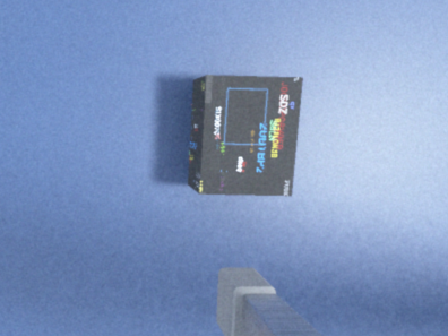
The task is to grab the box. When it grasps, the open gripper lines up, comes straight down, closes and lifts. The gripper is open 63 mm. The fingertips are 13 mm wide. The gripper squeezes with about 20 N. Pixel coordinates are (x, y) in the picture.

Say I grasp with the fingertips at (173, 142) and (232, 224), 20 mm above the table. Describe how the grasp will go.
It slips out as the fingers close.
